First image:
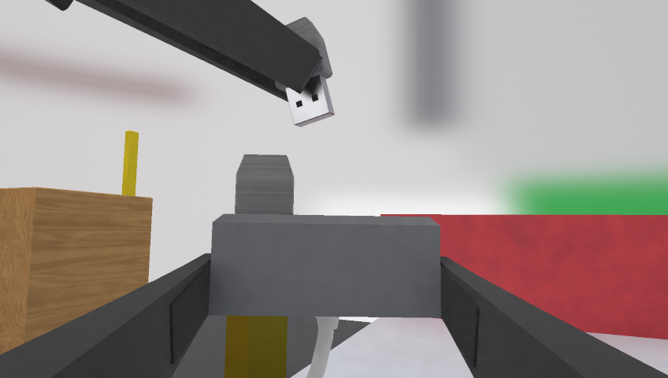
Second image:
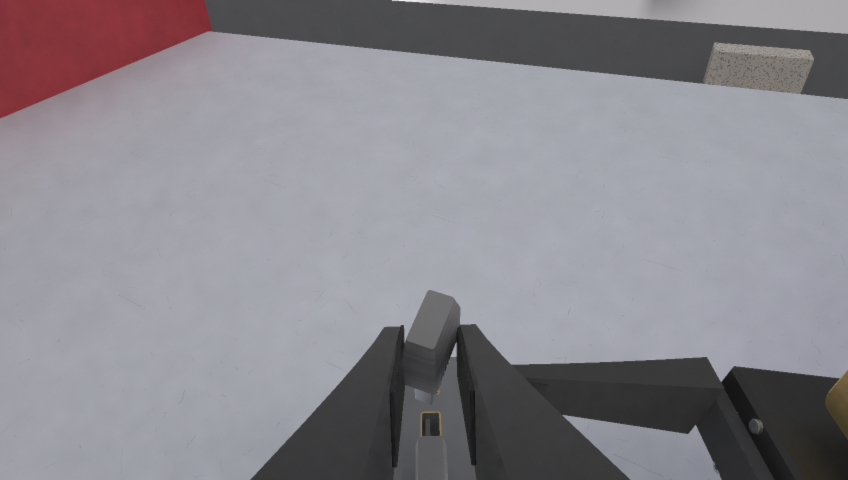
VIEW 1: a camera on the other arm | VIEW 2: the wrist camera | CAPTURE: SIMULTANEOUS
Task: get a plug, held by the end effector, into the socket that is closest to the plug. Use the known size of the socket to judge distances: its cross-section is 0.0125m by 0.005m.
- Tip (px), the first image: (314, 120)
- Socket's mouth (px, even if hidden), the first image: (329, 216)
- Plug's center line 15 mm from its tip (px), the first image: (302, 73)
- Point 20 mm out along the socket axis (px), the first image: (330, 150)
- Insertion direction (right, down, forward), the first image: [-0.01, 1.00, -0.10]
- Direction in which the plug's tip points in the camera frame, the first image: [0.24, 0.97, -0.08]
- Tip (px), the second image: (432, 380)
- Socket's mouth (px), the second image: (430, 431)
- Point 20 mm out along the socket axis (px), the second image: (428, 386)
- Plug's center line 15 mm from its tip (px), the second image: (431, 351)
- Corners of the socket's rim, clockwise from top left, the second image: (421, 413), (439, 412), (440, 451), (422, 452)
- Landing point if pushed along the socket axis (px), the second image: (435, 447)
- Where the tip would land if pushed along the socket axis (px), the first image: (312, 216)

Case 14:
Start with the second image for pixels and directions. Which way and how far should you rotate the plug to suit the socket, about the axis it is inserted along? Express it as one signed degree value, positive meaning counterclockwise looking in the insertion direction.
+22°

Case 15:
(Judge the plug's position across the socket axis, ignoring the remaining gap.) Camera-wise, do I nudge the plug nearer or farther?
farther

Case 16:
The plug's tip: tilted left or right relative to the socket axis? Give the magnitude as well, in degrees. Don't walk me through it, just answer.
0 degrees

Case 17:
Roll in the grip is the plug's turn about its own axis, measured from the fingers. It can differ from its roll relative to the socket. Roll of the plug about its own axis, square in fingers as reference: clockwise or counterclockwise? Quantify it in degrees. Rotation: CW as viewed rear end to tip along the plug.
22 degrees clockwise

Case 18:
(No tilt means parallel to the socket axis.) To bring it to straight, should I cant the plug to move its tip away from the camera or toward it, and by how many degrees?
Tip toward the camera, 15°

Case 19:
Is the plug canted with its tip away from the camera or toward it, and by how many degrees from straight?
Tip away from the camera, 15°

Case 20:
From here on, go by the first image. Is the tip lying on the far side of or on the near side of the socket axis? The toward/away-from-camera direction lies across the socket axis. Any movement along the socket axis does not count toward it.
Near side

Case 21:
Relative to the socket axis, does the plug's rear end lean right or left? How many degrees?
15 degrees left

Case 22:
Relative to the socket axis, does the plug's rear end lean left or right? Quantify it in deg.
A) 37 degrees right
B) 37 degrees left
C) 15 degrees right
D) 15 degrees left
D
